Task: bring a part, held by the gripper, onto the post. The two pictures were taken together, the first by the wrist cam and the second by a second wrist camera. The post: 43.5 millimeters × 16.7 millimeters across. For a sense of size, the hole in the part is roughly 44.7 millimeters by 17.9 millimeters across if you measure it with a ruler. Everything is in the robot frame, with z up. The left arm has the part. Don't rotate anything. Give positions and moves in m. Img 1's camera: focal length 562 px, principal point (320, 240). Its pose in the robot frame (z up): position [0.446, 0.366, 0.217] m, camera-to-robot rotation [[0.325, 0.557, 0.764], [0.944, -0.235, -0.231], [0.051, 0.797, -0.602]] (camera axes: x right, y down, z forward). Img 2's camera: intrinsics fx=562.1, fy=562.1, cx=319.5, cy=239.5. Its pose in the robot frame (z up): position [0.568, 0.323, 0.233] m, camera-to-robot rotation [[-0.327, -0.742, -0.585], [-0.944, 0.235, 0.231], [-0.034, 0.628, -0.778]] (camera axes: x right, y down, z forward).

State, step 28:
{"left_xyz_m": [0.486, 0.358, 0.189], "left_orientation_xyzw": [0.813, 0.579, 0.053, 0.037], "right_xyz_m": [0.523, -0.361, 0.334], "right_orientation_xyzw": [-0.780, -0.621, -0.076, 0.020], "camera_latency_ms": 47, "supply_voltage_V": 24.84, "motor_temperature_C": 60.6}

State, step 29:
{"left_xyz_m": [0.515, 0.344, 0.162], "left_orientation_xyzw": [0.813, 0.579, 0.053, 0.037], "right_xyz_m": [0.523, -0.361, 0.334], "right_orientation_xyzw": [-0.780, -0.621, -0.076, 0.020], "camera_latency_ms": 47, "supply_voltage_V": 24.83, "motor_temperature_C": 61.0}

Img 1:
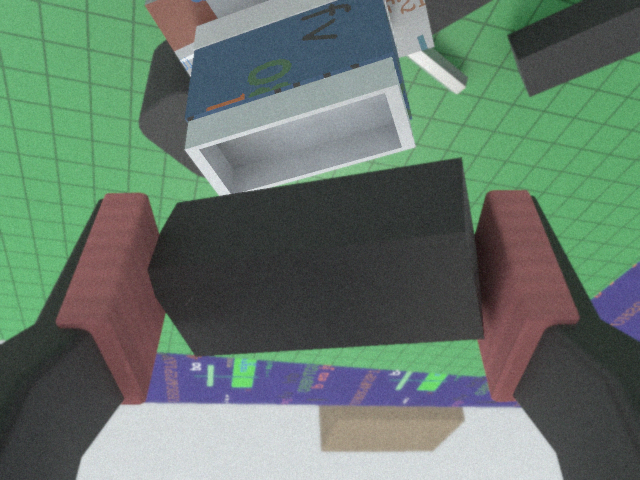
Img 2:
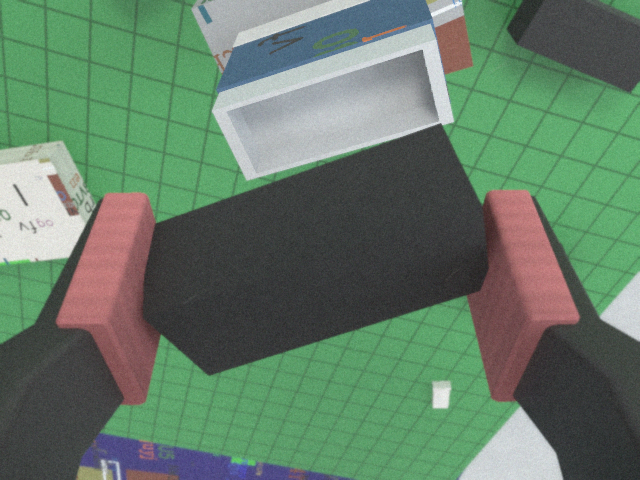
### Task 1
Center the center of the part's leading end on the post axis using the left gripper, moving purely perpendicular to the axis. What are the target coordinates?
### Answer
[0.519, 0.339, 0.162]
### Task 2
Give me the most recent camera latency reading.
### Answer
47 ms
